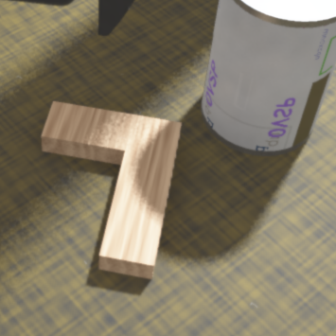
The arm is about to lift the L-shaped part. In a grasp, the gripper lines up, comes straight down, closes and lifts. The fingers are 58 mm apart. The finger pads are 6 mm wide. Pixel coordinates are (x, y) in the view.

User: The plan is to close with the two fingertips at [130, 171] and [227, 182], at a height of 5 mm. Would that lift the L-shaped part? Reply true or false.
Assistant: false
